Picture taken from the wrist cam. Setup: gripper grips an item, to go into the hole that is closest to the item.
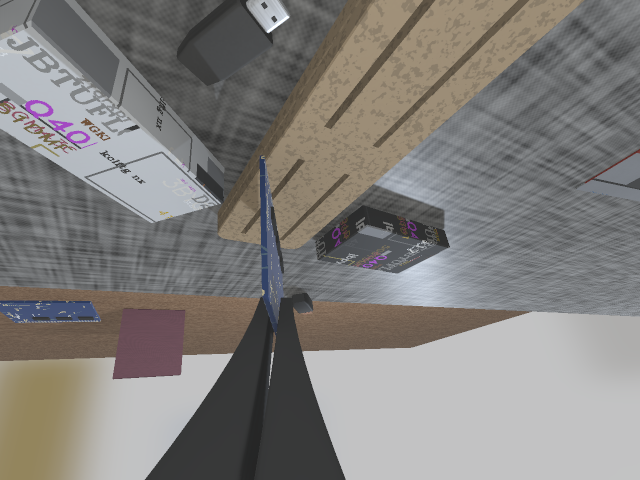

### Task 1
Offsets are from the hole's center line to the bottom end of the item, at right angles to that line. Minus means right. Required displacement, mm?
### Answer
1 mm
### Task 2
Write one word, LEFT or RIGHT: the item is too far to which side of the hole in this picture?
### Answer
RIGHT
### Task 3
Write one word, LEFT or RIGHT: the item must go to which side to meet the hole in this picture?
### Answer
LEFT
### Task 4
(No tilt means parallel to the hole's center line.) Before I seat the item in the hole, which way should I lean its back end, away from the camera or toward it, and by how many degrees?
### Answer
Away from the camera, by 7 degrees.
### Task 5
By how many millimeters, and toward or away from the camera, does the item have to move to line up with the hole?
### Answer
3 mm away from the camera.
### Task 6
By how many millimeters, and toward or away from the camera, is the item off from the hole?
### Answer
3 mm toward the camera.
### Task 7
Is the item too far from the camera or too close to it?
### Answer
Too close to the camera, by 3 mm.
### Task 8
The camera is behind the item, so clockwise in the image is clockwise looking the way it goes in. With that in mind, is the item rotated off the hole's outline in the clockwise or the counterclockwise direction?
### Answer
It's rotated off in the counterclockwise direction.
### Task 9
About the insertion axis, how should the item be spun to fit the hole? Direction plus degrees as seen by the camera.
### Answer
CW 31°
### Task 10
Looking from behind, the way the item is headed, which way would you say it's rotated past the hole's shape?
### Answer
Counterclockwise.
